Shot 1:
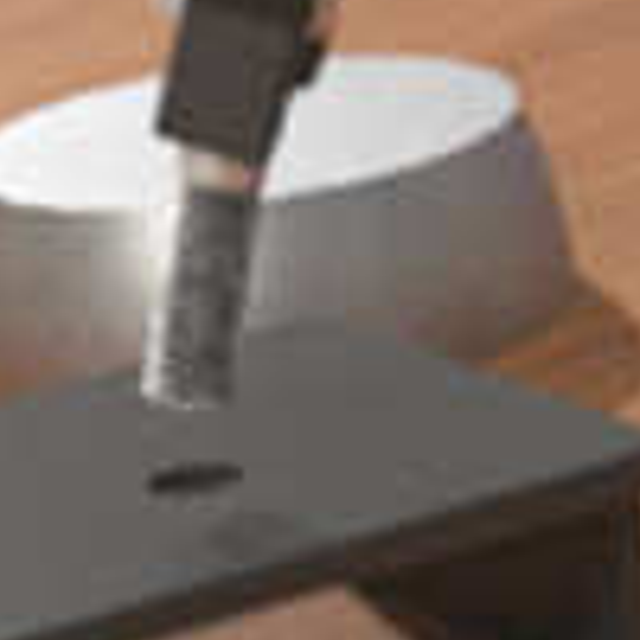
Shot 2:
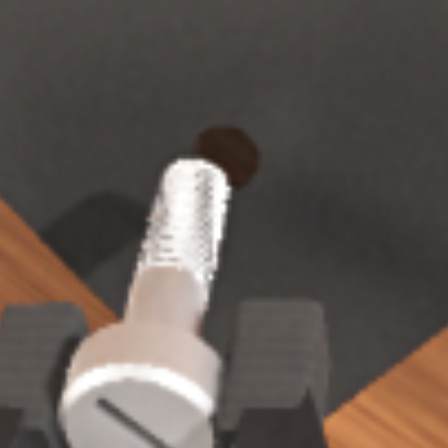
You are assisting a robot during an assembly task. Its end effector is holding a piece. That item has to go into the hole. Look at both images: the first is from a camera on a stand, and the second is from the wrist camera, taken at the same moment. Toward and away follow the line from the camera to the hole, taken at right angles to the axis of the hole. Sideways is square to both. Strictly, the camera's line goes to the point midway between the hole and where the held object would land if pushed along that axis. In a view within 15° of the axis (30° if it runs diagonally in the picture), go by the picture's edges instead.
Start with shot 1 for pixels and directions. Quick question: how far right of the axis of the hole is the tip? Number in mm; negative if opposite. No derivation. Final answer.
0
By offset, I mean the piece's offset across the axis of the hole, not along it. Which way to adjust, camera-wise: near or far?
Far.
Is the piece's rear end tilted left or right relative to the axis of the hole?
right
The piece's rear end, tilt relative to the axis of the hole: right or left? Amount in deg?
right, 15°
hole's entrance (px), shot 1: [194, 478]
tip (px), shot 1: [189, 399]
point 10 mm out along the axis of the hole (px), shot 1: [179, 366]
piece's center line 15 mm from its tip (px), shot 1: [214, 226]
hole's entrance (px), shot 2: [224, 159]
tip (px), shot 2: [194, 187]
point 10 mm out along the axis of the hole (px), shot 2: [208, 186]
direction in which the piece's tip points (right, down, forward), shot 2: [-0.04, -0.67, 0.74]
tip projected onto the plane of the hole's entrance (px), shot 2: [207, 166]
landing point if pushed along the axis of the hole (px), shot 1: [199, 486]
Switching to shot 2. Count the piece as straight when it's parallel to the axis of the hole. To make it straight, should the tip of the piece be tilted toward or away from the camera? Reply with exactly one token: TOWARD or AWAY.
AWAY
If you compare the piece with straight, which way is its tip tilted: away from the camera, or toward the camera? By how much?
Toward the camera, 11 degrees
